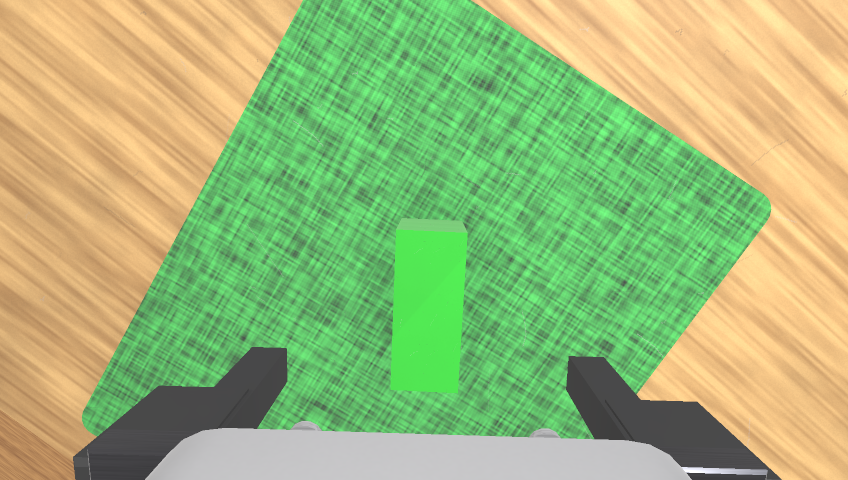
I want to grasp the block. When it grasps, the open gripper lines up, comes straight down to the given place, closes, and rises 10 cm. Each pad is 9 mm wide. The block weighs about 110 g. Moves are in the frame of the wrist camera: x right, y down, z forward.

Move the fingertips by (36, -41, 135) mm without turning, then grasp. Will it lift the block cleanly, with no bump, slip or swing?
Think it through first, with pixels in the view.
Open fingertips: (426, 224) and (559, 227)
Their height above the table: 13 mm
Way in: a finger hits the block at (409, 230).
Answer: No
